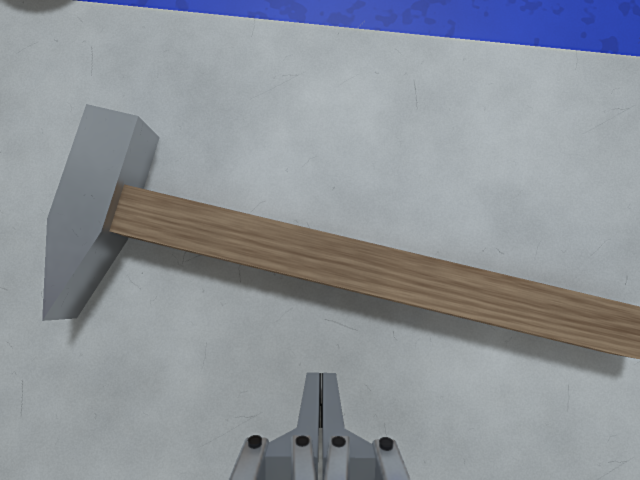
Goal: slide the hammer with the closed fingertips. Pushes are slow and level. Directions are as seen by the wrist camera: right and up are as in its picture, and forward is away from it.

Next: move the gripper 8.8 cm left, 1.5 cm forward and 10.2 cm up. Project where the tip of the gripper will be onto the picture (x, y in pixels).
(133, 158)

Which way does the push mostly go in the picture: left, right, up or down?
up

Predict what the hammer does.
It slides, and turns counterclockwise by about 40° (seen from above).

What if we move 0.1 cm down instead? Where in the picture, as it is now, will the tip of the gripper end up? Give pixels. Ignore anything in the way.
(321, 388)

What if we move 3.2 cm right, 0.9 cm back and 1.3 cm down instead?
(400, 426)
